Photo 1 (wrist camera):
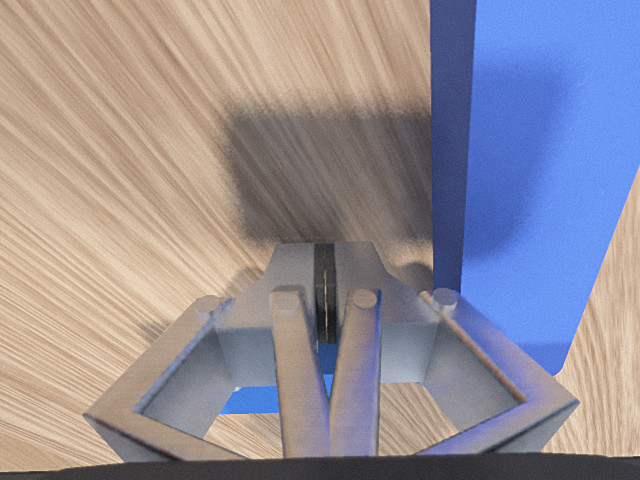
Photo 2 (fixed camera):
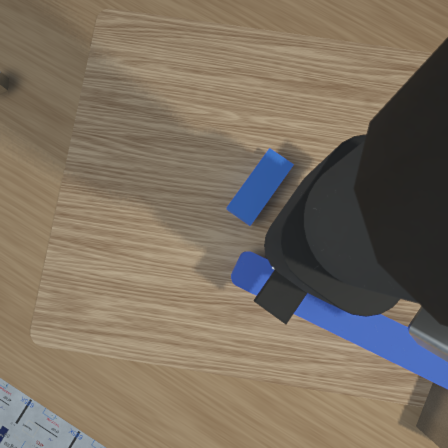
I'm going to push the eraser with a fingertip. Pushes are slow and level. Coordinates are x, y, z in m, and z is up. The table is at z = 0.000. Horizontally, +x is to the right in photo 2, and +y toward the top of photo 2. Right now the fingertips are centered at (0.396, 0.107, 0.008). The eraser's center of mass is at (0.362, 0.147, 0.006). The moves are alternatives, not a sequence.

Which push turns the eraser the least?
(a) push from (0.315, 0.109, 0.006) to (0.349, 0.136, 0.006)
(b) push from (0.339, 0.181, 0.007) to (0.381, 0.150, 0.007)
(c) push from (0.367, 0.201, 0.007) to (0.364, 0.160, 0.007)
(a)

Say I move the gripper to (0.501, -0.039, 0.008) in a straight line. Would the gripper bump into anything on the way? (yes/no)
yes

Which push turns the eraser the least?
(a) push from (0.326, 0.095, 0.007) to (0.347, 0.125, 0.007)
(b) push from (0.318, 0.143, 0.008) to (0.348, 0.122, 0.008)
(a)
